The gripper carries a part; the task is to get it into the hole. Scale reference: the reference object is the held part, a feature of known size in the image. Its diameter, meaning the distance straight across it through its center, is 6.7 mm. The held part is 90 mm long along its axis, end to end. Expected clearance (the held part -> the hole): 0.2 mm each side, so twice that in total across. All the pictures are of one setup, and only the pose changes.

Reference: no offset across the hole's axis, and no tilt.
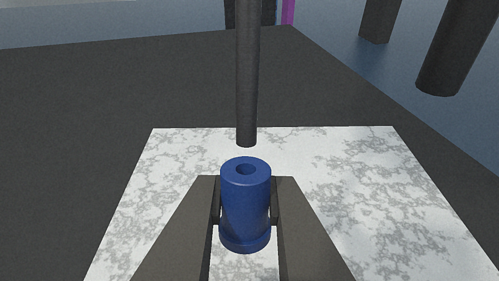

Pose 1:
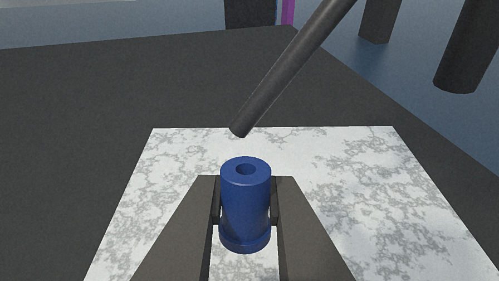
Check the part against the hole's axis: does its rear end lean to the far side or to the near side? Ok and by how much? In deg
Near side, 8 degrees
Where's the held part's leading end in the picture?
(237, 130)

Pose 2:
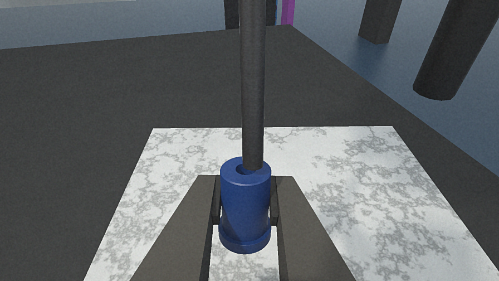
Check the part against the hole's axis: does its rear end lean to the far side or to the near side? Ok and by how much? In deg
Far side, 2 degrees
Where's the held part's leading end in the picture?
(252, 164)

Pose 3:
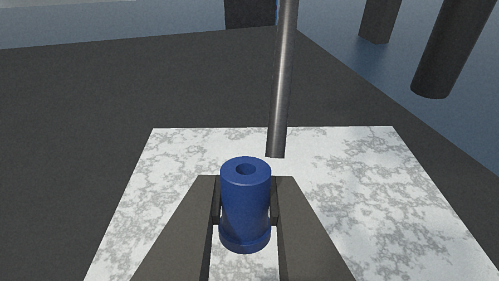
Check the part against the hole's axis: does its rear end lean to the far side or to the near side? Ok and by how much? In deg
Far side, 28 degrees
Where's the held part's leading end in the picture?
(274, 157)

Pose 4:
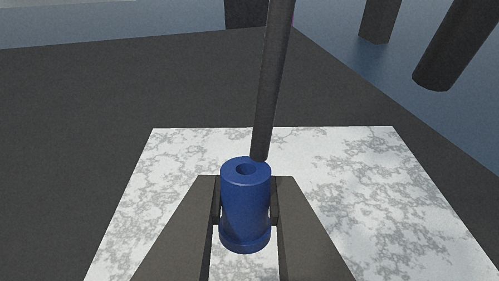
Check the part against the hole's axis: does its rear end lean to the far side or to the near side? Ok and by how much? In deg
Near side, 7 degrees
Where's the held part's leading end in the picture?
(258, 156)

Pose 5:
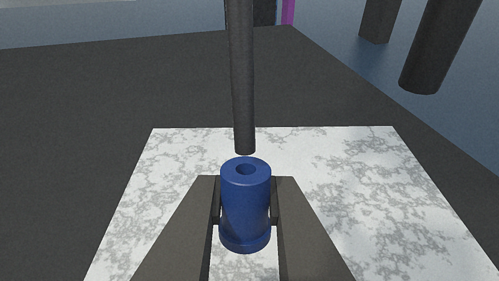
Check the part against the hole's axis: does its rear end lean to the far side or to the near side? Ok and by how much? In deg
Far side, 1 degree
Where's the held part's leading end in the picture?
(245, 150)

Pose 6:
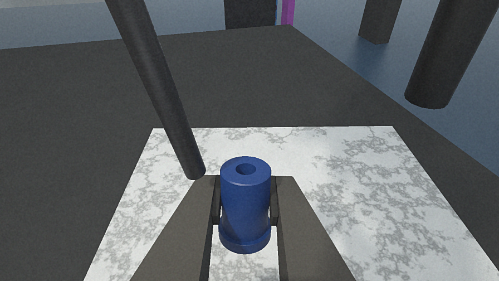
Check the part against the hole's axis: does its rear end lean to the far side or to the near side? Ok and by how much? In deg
Near side, 14 degrees
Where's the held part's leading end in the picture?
(195, 171)
